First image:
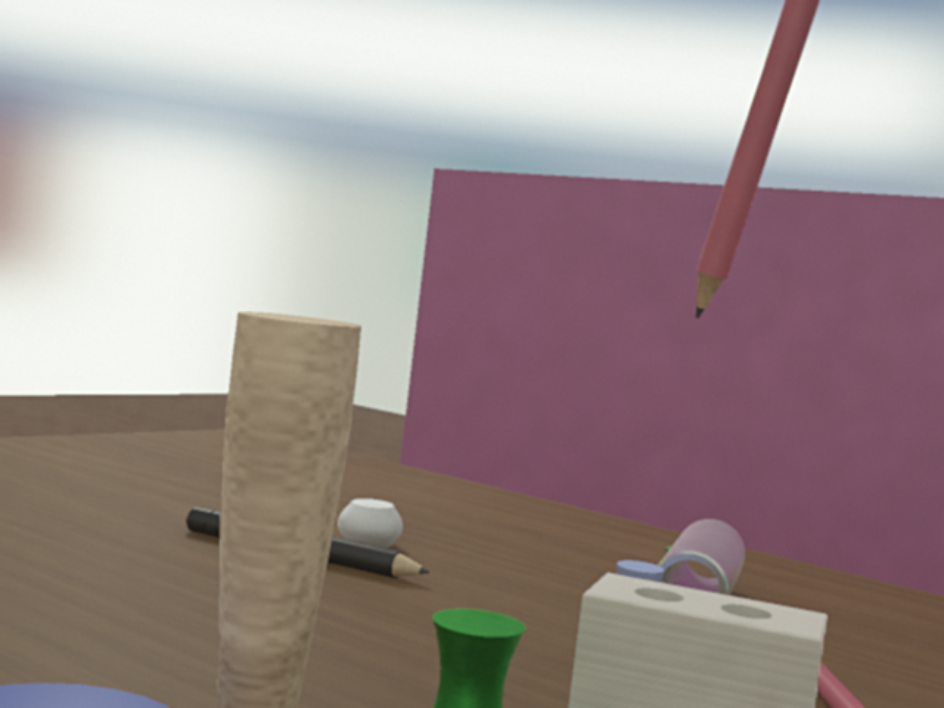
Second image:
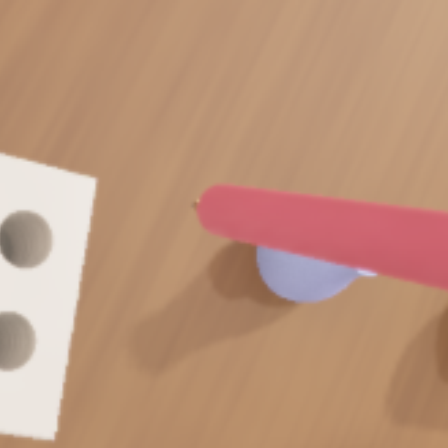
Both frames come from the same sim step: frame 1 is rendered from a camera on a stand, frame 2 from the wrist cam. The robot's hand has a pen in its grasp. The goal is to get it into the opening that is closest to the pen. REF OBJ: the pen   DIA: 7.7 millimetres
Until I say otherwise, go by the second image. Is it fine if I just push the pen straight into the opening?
No. Tilt the pen's back end 8° up in the image and 11° farther from the camera, pivoting on its leading end. Then guide it straight in.
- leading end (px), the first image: (697, 318)
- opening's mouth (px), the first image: (659, 594)
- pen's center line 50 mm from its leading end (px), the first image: (763, 117)
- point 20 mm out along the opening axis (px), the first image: (669, 515)
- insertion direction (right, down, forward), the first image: [-0.12, 0.99, 0.07]
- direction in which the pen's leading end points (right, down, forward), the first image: [-0.27, 0.93, 0.24]
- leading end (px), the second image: (194, 205)
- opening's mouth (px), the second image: (25, 239)
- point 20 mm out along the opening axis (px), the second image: (63, 230)
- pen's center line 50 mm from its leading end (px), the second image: (342, 231)
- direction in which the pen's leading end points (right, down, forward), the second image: [-0.35, -0.11, 0.93]
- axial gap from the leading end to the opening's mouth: 69 mm
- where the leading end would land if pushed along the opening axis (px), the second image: (31, 241)
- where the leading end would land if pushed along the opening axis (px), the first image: (660, 593)
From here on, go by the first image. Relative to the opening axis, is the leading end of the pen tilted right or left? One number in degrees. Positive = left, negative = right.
11
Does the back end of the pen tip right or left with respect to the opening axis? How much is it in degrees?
right, 11°
